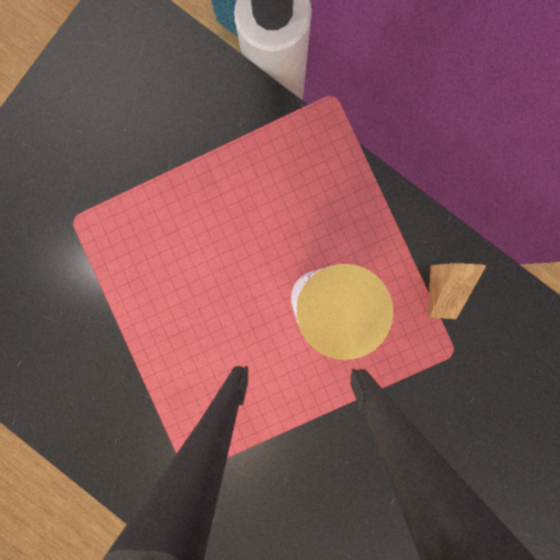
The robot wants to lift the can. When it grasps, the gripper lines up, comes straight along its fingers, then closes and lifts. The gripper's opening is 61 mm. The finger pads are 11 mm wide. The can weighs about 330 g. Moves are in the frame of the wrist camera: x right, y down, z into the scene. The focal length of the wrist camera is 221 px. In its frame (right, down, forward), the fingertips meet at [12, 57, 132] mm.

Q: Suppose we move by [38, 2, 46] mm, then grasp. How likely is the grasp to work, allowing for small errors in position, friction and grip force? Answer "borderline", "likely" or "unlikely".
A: unlikely
